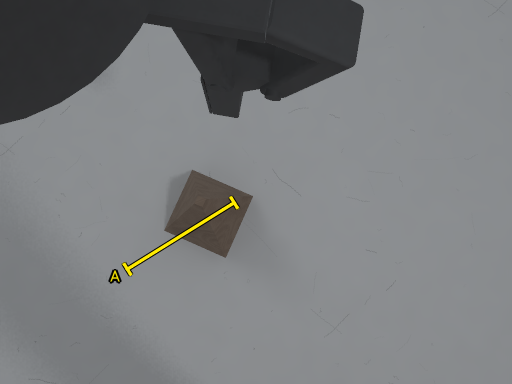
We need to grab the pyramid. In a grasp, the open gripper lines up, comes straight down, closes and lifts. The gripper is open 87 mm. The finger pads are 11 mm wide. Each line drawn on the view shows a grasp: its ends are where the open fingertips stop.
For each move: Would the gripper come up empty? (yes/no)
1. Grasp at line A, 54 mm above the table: yes
